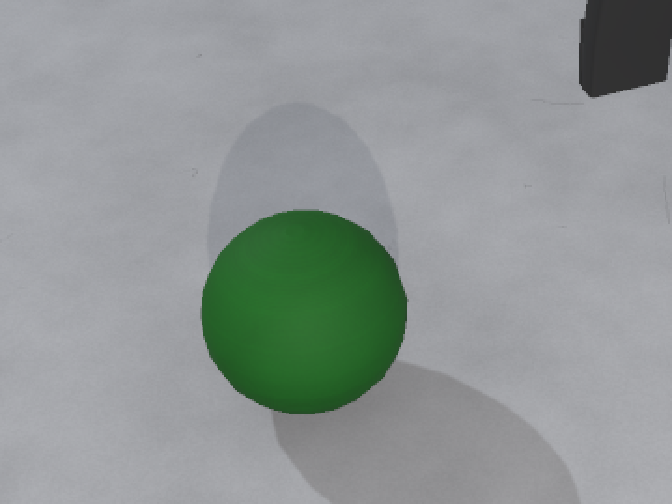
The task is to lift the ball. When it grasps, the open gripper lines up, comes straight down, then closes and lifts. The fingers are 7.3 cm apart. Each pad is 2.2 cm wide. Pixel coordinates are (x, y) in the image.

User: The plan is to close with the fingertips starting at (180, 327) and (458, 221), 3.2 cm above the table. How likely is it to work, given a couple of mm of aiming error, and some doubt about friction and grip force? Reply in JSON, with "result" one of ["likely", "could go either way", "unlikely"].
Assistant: {"result": "could go either way"}
